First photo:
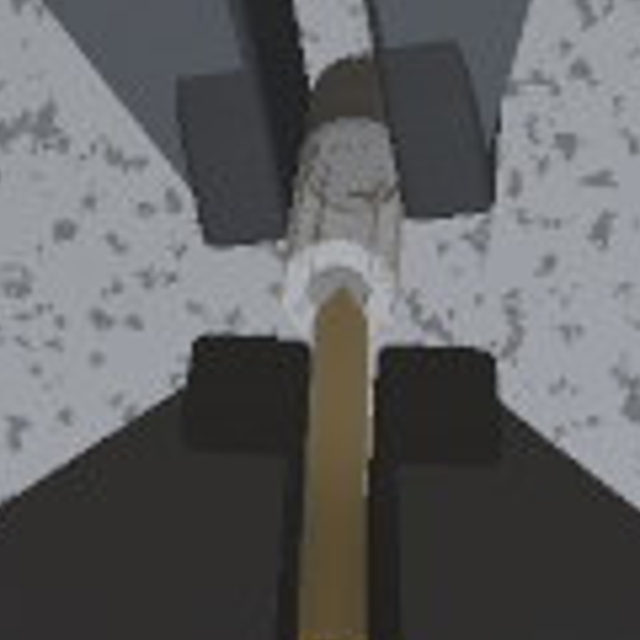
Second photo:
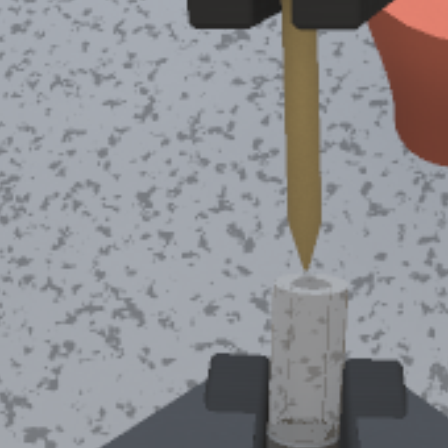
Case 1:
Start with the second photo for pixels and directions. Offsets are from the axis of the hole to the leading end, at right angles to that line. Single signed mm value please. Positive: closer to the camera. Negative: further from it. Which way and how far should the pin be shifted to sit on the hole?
-1
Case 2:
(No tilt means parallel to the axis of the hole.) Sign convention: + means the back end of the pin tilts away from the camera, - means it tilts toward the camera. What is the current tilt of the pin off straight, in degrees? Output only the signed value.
-5
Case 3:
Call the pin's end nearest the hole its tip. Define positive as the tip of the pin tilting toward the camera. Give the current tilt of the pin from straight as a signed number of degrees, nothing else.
-5
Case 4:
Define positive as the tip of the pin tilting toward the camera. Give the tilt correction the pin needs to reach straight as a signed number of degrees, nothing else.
5
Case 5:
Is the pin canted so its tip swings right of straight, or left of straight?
Right
